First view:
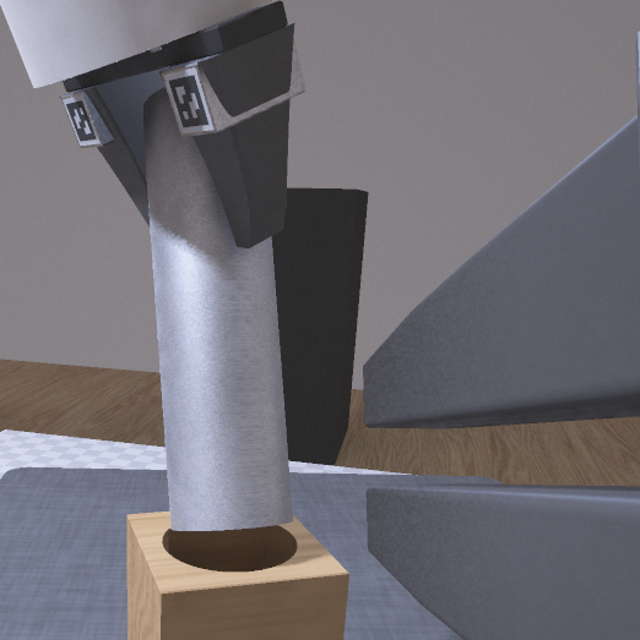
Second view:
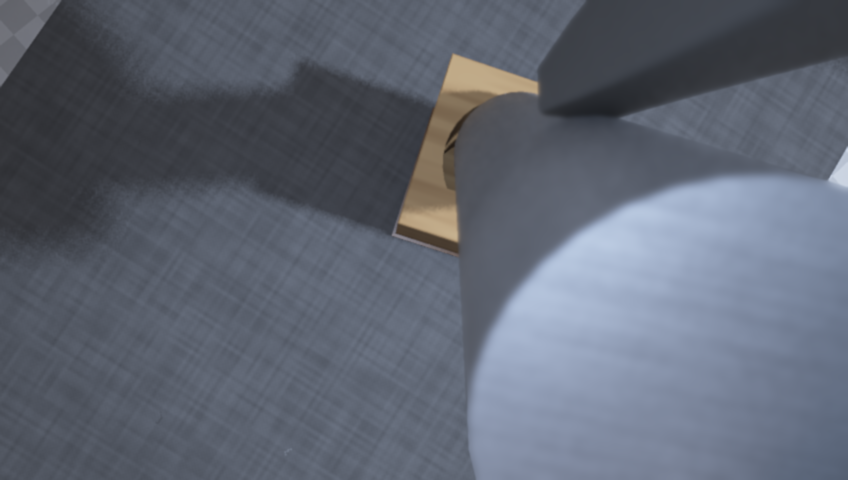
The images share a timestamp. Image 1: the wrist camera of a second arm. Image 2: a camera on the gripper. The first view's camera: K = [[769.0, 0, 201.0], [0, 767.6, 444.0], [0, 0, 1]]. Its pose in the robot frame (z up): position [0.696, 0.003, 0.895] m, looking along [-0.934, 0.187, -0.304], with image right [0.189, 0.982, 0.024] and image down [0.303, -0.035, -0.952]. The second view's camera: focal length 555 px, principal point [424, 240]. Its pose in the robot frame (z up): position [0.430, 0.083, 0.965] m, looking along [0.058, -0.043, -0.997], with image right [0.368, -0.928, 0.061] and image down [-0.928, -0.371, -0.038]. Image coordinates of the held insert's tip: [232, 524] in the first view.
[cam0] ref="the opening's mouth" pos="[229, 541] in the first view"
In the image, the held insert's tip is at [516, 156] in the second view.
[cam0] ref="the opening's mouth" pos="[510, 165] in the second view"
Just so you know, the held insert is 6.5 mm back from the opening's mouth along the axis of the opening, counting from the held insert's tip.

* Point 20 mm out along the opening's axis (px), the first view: [231, 483]
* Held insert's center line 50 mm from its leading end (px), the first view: [220, 370]
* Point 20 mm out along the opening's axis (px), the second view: [525, 153]
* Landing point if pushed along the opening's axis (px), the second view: [511, 160]
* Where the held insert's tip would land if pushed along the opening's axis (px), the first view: [231, 543]
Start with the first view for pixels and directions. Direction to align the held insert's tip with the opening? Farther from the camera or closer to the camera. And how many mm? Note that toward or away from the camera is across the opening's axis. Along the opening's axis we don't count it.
Farther, 1.6 mm
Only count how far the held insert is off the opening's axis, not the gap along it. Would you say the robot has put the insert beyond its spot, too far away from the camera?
No
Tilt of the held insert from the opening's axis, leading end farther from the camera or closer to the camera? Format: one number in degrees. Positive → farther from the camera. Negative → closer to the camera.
-19
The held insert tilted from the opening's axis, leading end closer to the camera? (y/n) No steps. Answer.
Yes
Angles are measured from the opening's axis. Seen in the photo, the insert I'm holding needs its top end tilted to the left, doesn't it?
No
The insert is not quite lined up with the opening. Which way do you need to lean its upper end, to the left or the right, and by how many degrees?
To the right, 6°
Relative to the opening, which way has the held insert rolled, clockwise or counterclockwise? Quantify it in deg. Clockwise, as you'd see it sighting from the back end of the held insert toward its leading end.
Counterclockwise, 6°
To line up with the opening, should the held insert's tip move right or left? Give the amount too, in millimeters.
Left, 0.5 mm
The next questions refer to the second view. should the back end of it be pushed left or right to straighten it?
right
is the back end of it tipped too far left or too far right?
left
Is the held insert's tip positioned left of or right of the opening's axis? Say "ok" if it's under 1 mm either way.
ok
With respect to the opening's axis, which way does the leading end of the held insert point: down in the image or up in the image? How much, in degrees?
Up, 19°
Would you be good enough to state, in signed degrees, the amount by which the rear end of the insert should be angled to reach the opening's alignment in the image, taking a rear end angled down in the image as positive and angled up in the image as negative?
-19°
